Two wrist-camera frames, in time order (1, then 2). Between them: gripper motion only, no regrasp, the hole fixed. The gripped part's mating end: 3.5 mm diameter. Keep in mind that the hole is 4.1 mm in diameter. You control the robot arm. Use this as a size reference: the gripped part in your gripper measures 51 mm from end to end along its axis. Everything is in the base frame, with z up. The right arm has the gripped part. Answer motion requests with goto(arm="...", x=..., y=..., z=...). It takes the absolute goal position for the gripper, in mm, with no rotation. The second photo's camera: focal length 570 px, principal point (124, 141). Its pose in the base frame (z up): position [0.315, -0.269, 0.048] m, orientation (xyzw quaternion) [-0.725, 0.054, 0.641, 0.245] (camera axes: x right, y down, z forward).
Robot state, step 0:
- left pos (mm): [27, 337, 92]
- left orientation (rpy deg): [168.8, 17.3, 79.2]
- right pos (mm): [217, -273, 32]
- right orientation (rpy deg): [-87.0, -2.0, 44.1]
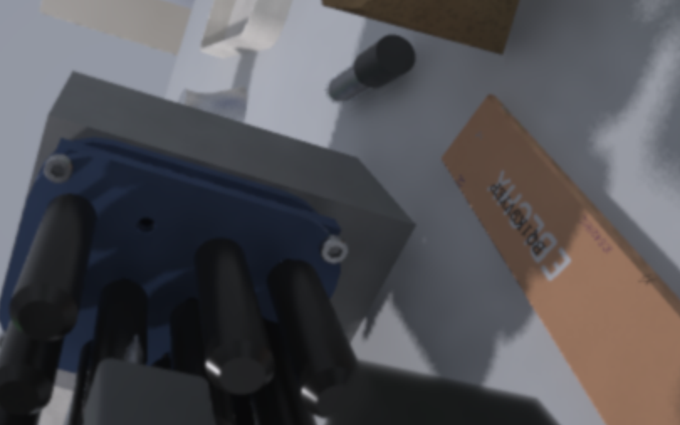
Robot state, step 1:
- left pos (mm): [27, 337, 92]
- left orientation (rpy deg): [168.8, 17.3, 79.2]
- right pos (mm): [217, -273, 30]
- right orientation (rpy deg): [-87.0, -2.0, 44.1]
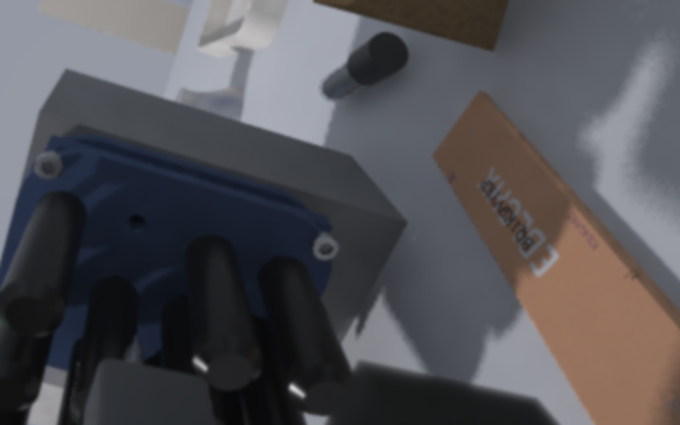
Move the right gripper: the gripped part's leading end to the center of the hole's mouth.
goto(arm="right", x=200, y=-246, z=33)

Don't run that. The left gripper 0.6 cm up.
goto(arm="left", x=27, y=337, z=98)

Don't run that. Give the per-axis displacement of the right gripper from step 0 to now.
[0, 0, -2]
